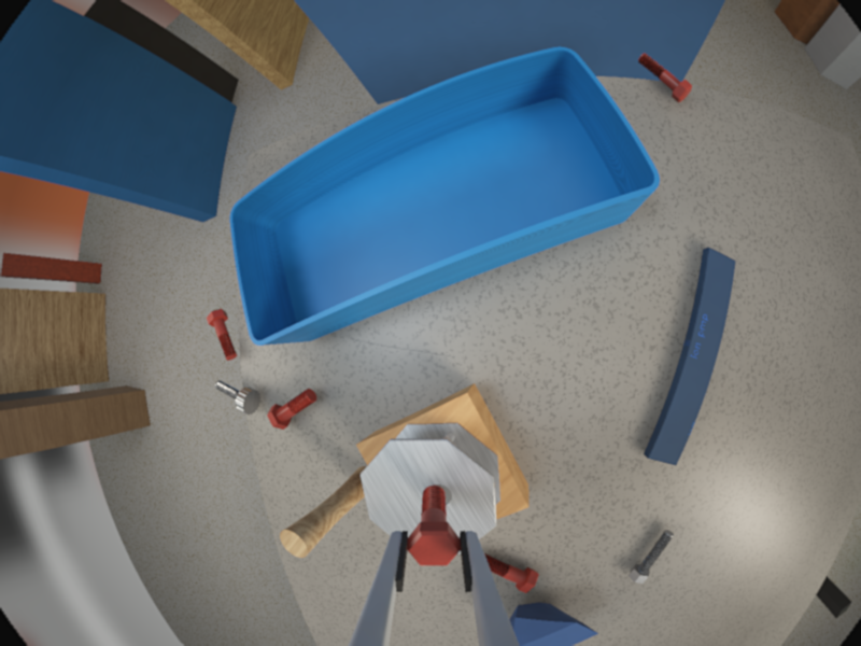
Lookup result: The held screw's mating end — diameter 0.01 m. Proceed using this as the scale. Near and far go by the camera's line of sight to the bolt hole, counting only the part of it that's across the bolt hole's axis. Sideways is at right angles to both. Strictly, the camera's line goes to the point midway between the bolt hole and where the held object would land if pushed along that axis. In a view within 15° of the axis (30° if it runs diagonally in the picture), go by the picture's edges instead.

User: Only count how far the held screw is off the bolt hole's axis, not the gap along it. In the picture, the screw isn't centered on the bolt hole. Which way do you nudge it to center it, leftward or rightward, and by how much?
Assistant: Rightward, 2.3 mm
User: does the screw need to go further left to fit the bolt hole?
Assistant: no
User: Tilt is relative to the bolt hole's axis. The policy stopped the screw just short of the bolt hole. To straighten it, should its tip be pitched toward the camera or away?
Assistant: Its tip should be pitched toward the camera.
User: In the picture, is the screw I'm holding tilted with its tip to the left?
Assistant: Yes
